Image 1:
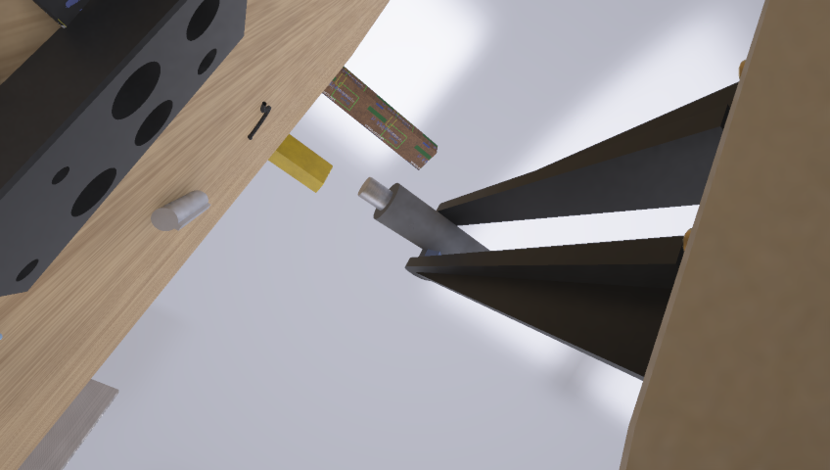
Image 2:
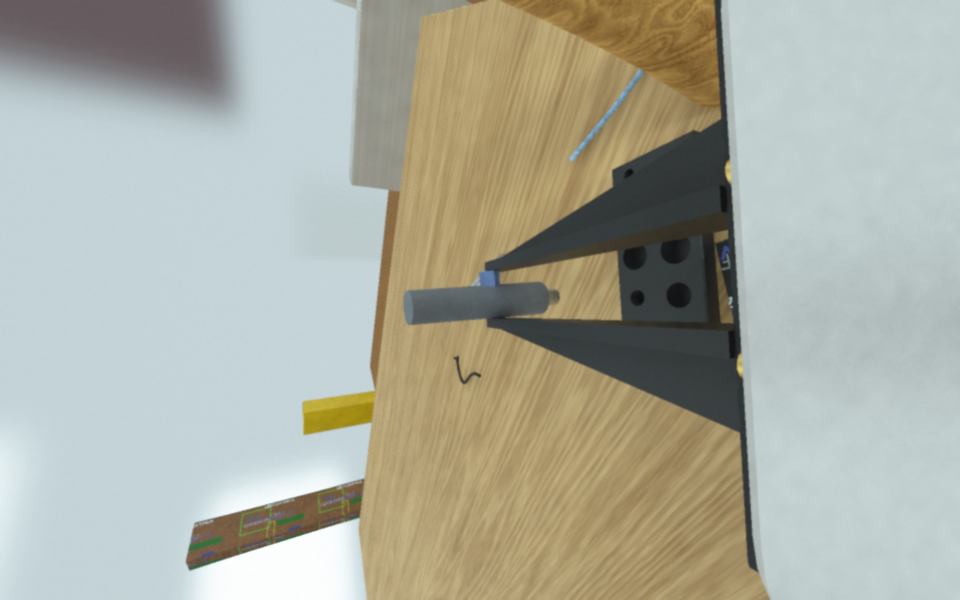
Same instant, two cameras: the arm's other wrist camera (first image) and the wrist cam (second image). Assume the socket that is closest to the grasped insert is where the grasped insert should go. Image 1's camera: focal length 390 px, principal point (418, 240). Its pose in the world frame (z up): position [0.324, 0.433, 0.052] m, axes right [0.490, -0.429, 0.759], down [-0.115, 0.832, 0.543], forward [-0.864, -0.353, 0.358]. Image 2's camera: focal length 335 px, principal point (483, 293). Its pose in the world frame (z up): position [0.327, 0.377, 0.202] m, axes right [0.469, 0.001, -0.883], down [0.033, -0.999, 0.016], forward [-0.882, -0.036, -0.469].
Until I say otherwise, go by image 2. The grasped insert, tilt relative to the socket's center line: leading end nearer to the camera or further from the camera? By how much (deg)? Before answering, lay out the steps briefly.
Leading end at (554, 296)
50 mm back along its center line: (474, 302)
If it were straight, that would be at (474, 298)
The difference has a component of 0.1 px nearer to the camera
At about 0.91 px/mm, that's 0.1 / 0.91 = 0.1 mm
Its rear end leans asin(0.1 / 50) = 0° that way
Final answer: 0°
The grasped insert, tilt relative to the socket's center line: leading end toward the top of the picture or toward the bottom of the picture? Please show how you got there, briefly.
Leading end at (554, 296)
50 mm back along its center line: (474, 302)
If it were straight, that would be at (474, 298)
The difference has a component of 4.0 px toward the bottom of the picture
At about 2.05 px/mm, that's 4.0 / 2.05 = 2.0 mm
Its rear end leans asin(2.0 / 50) = 2° that way, so its leading end points toward the top of the picture
Final answer: Up
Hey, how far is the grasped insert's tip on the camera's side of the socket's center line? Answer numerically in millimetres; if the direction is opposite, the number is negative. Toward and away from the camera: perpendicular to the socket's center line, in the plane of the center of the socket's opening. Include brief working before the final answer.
Image 2: leading end at (554, 296), socket at (637, 297)
Image 1: leading end at (364, 186), socket at (207, 61)
Let g be the gap along the axis, d the offset away from image 2's camera, and s the offset downward in image 2
s ≈ -2.2 mm
In image 2 it looks 41.9 mm out along the axis: 0.61 g + 0.79 d + 0.01 s = 41.9
In image 1 it looks 65.2 mm out along the axis: 0.97 g + 0.23 d + 0.09 s = 65.2
Solving: g = 67.1 mm, d = 1.2 mm
Final answer: -1.2
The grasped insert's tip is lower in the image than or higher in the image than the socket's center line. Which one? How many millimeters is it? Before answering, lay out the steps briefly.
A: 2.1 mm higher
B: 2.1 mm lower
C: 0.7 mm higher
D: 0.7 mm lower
Leading end at (554, 296), socket at (637, 297)
Gap along the axis ≈ 67.1 mm
Pushed straight in, it lands at (635, 294)
Its miss has a component of 3.3 px toward the top of the picture
Scale that way ≈ 1.54 px/mm
Offset = 3.3 / 1.54 = 2.1 mm
Final answer: A
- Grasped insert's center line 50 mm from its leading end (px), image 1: (456, 248)
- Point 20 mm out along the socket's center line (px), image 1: (261, 101)
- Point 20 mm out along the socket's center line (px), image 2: (615, 298)
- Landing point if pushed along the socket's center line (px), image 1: (203, 68)
